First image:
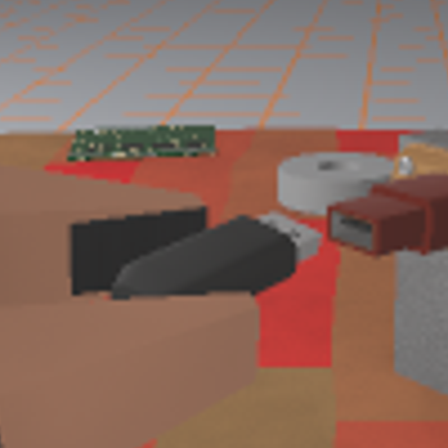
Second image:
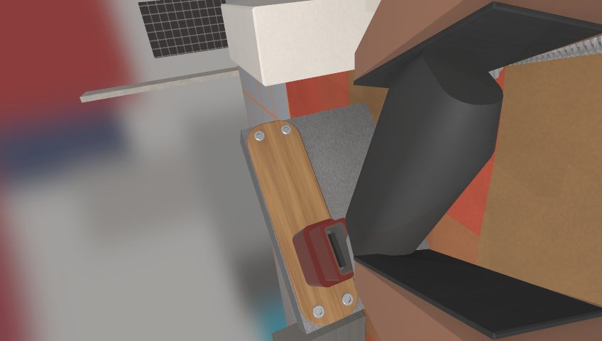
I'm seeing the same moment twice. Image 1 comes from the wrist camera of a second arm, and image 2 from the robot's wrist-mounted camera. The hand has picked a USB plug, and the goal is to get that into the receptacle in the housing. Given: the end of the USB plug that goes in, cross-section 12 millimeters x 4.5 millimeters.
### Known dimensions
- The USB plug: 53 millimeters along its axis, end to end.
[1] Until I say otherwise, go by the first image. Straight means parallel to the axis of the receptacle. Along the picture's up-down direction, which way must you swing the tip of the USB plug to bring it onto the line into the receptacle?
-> Downward
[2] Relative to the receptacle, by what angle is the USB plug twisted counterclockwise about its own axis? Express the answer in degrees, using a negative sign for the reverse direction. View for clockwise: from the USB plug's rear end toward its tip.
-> -15
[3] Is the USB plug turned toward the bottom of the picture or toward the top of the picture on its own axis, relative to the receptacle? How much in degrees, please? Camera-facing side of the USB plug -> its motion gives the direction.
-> 15° down
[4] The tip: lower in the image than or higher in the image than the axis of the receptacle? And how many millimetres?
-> 2 mm higher
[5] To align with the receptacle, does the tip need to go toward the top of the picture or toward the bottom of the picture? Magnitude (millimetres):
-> 2 mm down
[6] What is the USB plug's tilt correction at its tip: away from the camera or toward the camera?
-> The tip needs 20° toward the camera.
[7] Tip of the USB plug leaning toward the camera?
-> No
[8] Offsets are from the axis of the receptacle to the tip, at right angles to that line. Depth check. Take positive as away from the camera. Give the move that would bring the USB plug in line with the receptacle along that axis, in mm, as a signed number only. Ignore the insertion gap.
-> -4
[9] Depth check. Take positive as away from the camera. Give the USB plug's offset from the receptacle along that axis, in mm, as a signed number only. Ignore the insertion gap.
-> +4
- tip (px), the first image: [295, 232]
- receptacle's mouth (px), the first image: [352, 230]
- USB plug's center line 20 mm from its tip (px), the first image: [240, 257]
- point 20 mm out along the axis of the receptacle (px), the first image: [274, 249]
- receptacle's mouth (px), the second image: [341, 248]
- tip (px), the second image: [360, 261]
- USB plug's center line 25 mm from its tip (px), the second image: [389, 206]
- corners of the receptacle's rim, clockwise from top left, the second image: [325, 229], [341, 223], [358, 267], [341, 274]
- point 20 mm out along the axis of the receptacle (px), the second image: [371, 239]
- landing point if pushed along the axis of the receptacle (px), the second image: [344, 263]
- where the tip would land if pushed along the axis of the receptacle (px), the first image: [339, 221]
